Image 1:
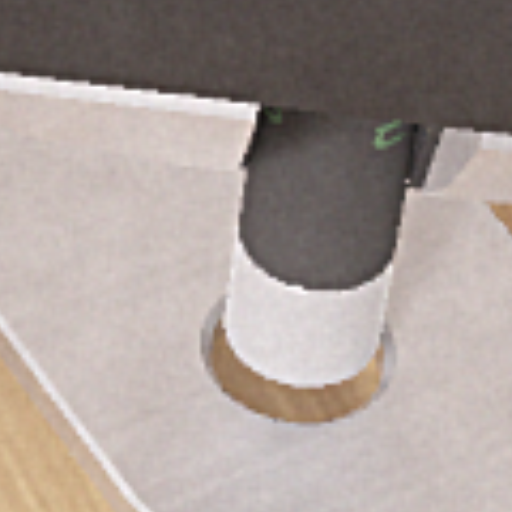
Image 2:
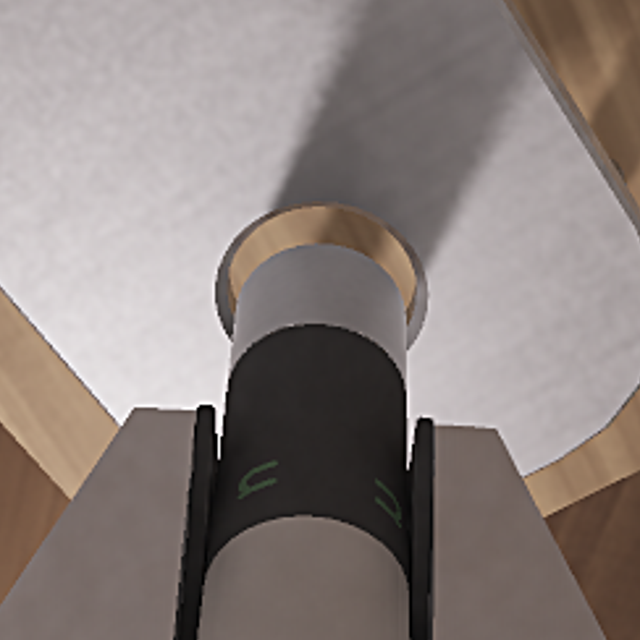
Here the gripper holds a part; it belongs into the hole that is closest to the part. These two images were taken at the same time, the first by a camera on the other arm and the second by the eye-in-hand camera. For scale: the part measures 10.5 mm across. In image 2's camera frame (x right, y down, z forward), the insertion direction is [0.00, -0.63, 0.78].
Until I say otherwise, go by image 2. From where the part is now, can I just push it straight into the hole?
Yes. It's lined up and straight, so slide it straight in.
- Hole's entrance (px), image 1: (298, 348)
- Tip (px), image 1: (301, 330)
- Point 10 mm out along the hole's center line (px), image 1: (314, 248)
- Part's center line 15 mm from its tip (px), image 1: (326, 177)
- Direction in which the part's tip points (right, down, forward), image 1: [-0.09, 0.72, 0.69]
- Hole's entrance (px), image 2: (321, 297)
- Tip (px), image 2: (321, 315)
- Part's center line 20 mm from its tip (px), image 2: (311, 505)
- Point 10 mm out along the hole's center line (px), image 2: (316, 384)
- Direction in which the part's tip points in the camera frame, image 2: [0.00, -0.63, 0.78]
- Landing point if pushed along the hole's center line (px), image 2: (321, 299)
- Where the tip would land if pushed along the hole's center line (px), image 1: (298, 349)
